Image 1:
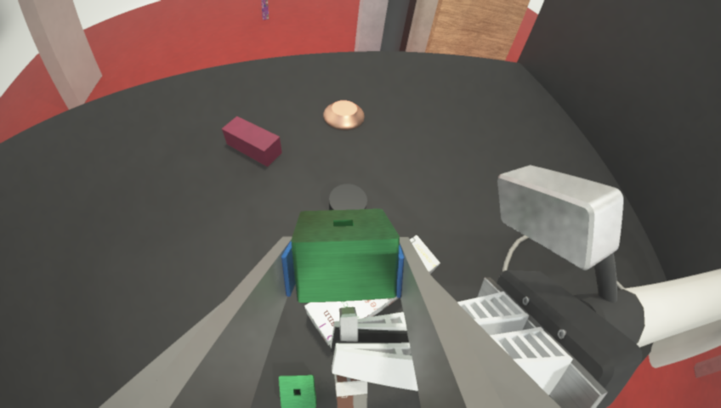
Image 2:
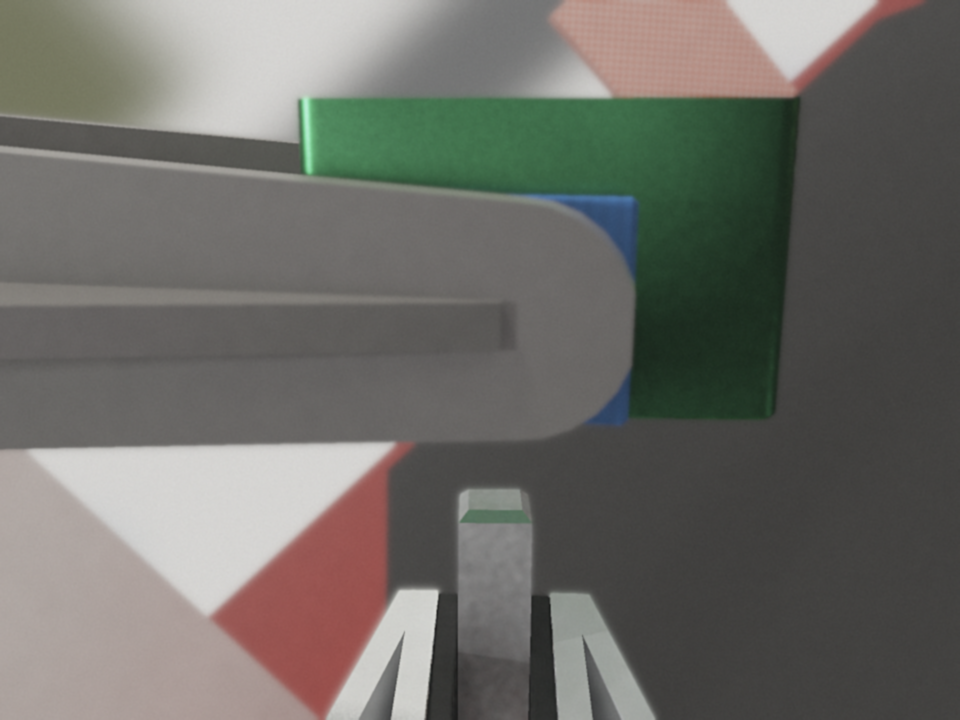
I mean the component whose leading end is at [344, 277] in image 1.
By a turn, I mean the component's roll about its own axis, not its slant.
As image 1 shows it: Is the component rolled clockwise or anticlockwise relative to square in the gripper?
Anticlockwise
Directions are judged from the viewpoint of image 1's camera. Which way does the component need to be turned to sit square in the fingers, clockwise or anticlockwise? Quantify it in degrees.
6° clockwise
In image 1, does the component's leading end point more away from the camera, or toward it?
Away
